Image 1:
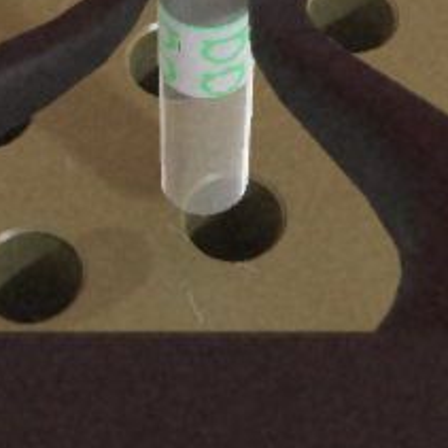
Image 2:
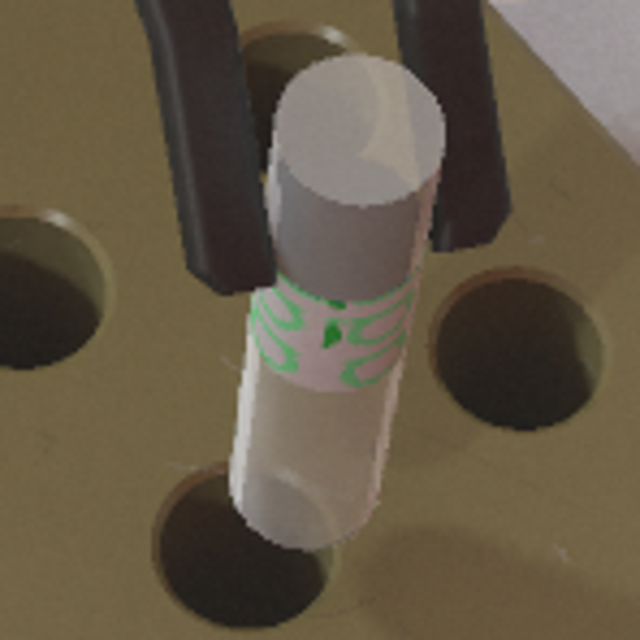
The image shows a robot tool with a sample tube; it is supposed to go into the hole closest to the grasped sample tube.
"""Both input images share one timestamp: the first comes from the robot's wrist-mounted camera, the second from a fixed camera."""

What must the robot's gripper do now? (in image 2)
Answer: Shift the sample tube 3.8 mm left and 1.8 mm to the near side. Then guide it straight in.
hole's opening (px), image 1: [233, 215]
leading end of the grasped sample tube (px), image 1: [204, 181]
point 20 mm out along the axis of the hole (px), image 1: [237, 136]
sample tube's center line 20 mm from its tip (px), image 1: [205, 97]
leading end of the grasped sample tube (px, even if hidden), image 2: [304, 486]
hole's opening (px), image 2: [246, 546]
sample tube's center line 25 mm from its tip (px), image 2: [327, 339]
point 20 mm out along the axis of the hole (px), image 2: [261, 434]
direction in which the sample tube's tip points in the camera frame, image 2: [-0.14, 0.38, 0.91]
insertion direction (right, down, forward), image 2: [-0.14, 0.38, 0.91]
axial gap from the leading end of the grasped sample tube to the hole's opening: 8.5 mm
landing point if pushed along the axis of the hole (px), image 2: [297, 533]
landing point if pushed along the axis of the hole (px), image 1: [203, 214]
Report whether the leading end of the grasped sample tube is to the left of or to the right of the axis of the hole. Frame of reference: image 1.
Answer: left
